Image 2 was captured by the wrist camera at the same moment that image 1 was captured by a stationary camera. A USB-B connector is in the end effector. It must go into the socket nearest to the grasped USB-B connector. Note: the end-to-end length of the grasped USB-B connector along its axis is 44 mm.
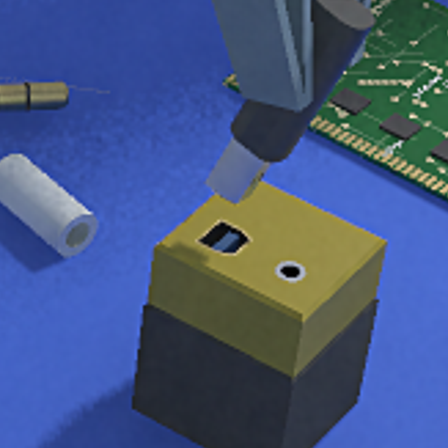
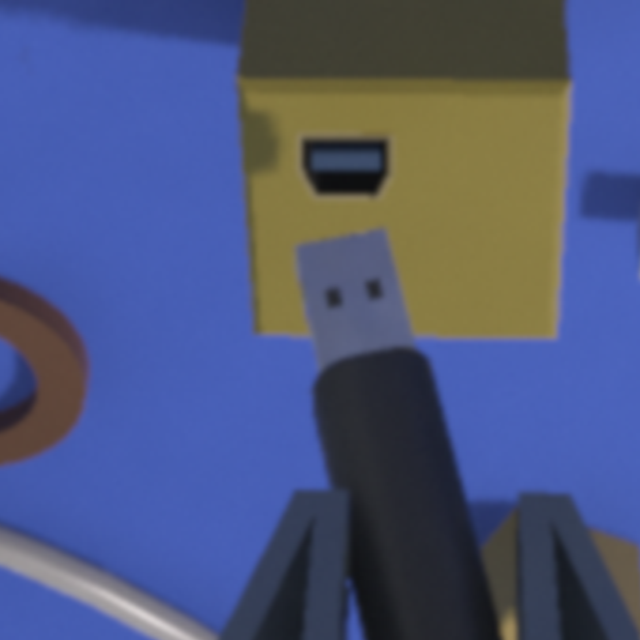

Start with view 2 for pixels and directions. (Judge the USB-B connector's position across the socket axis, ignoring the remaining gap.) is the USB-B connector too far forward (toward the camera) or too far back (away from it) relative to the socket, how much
too far forward, 0.8 mm
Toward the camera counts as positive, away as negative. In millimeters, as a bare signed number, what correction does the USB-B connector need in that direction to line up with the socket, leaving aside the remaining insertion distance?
-0.8
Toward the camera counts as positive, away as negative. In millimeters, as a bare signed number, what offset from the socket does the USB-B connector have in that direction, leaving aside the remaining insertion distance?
0.8
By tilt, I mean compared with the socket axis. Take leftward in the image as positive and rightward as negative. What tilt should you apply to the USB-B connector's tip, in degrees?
-15°
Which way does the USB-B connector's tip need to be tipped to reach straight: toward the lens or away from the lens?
Away from the lens, by 15°.
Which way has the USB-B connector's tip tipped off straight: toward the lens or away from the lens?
Toward the lens, by 15°.
